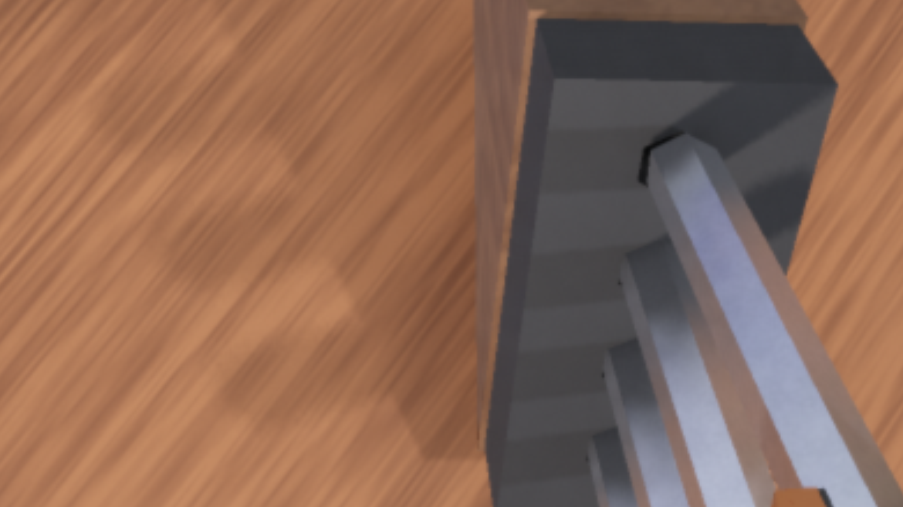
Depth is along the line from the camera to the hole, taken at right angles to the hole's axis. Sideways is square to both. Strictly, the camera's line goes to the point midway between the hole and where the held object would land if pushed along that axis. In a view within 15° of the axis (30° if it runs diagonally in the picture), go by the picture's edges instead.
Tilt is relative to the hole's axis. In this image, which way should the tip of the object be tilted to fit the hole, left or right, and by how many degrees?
Right, 2 degrees

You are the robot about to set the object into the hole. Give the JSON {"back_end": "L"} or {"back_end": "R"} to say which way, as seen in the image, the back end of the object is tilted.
{"back_end": "R"}

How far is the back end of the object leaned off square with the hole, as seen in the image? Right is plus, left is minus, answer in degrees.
2°

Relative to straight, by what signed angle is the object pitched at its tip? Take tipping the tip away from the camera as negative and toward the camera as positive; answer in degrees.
-2°

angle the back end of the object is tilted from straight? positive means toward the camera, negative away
+2°

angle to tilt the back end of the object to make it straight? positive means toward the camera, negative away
-2°

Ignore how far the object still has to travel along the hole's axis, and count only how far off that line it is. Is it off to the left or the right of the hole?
right

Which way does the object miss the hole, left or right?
right

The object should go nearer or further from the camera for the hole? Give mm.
Further, 1.2 mm.

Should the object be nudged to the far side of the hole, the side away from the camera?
Yes
